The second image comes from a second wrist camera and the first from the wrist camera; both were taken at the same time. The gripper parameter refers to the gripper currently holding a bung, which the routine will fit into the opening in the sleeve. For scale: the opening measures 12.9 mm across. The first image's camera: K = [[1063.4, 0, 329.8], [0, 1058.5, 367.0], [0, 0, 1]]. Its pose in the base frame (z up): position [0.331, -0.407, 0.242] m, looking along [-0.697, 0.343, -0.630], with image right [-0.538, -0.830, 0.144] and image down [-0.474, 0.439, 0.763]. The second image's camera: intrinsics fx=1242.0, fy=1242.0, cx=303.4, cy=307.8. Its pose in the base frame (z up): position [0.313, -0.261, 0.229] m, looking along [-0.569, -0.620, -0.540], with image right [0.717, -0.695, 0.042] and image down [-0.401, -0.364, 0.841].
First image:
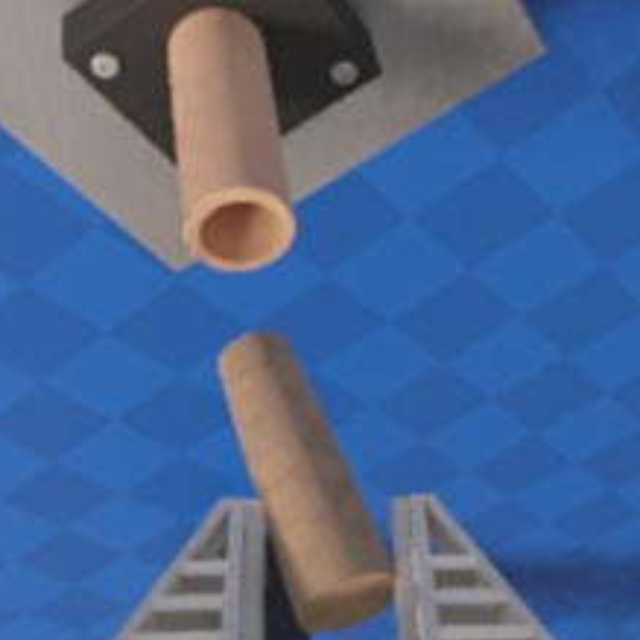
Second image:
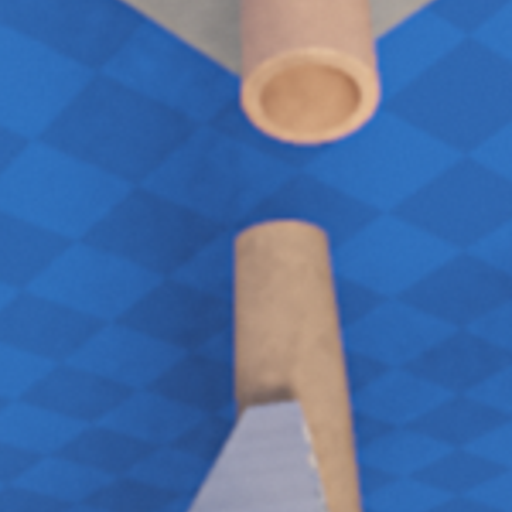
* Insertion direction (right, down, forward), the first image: [-0.14, -0.76, 0.63]
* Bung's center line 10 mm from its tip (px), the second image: [286, 321]
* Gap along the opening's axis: 0.022 m
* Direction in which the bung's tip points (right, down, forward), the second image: [-0.07, -0.92, 0.38]
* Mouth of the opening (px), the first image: [240, 232]
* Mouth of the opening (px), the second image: [310, 99]
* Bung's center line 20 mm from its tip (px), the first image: [297, 466]
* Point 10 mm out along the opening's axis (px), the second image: [314, 161]
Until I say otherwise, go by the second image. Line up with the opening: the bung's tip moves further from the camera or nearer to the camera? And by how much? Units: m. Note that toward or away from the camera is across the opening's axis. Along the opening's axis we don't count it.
0.001 m nearer
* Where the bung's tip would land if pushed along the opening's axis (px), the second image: [275, 104]
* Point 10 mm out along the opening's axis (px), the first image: [246, 278]
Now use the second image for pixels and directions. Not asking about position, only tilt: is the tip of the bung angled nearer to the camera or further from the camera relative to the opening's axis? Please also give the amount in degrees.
10.4° nearer
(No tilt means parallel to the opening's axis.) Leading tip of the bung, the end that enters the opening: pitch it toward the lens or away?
Away
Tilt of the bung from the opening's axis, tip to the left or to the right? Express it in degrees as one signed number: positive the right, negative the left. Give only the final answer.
-1.5
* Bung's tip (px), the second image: [280, 242]
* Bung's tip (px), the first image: [254, 357]
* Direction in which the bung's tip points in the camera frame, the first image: [-0.32, -0.73, 0.60]
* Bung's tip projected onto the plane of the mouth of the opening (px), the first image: [241, 253]
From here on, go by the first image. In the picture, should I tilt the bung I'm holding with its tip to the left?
No
